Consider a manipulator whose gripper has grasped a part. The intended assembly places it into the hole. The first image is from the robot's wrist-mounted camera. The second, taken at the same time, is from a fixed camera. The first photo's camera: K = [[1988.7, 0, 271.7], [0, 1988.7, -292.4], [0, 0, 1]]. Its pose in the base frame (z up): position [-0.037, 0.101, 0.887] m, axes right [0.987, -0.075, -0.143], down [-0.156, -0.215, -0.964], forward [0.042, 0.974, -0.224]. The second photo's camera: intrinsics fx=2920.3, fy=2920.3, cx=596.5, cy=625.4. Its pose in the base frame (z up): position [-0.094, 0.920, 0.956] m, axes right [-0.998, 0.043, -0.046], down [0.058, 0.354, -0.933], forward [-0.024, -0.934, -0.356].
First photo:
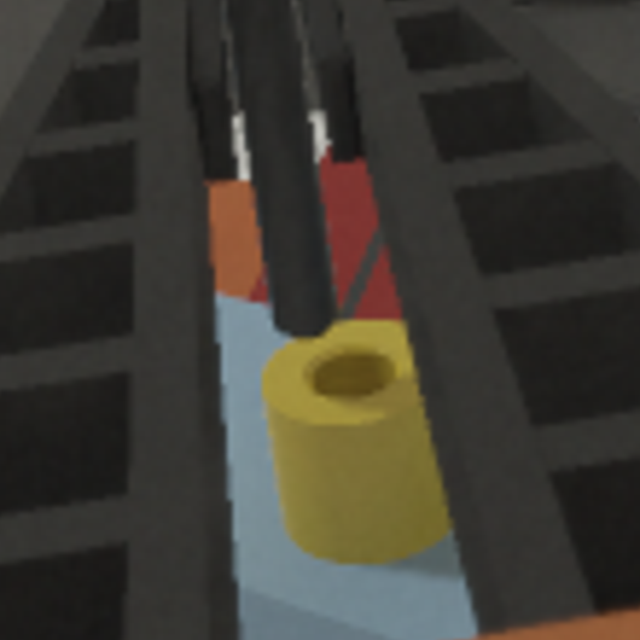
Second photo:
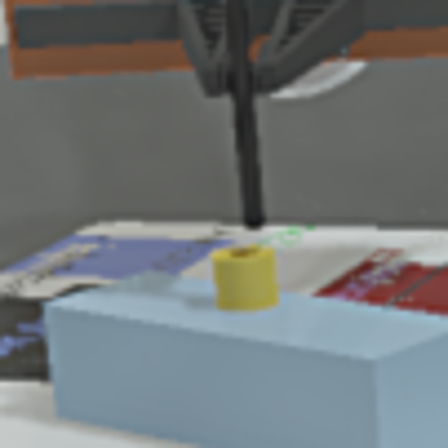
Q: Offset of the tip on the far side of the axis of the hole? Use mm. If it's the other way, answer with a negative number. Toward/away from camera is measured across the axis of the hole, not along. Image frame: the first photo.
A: -1.3
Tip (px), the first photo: [307, 327]
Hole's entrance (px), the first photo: [352, 370]
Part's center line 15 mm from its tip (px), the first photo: [282, 160]
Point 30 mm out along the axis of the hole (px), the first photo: [300, 26]
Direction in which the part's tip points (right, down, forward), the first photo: [0.13, 0.95, 0.28]
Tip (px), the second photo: [254, 229]
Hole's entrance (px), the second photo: [243, 252]
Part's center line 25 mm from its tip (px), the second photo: [245, 122]
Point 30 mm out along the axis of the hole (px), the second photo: [231, 125]
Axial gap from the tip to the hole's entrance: 5.1 mm
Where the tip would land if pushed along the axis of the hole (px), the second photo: [256, 250]
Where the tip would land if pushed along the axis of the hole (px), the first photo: [316, 384]
